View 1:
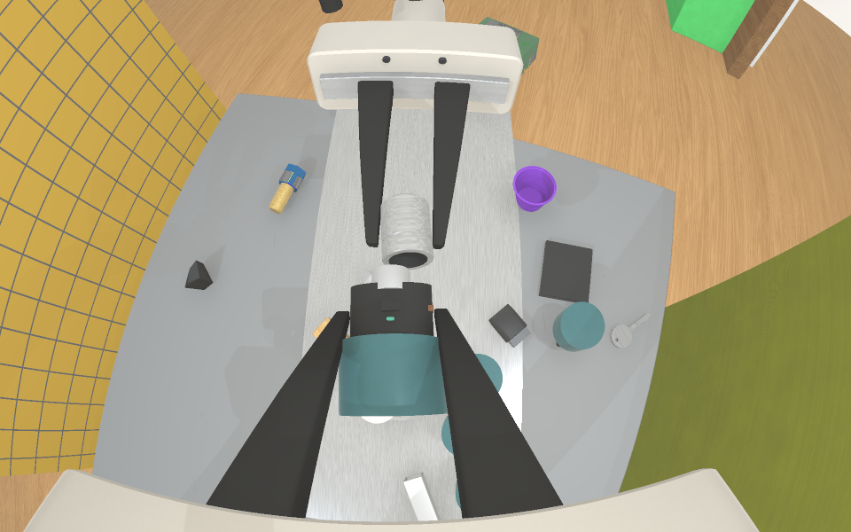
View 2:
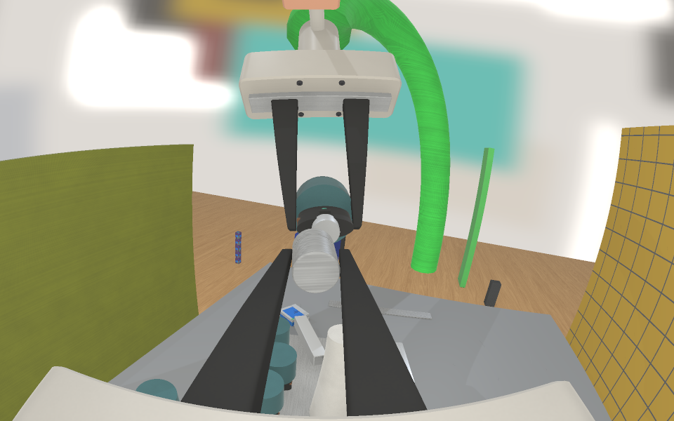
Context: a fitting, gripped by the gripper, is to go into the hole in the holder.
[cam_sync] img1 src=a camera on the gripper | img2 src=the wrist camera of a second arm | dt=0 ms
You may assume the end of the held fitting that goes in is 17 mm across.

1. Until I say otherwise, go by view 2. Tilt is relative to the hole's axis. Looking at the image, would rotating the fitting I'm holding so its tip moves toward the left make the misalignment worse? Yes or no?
Yes
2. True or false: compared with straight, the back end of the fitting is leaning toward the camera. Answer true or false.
false
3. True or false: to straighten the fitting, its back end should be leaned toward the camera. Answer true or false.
true
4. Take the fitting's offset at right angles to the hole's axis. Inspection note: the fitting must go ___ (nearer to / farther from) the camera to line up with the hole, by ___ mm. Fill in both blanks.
Farther from, 4.7 mm
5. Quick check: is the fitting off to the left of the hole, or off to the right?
It's off to the right.
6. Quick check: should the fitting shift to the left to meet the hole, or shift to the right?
It should shift to the left.
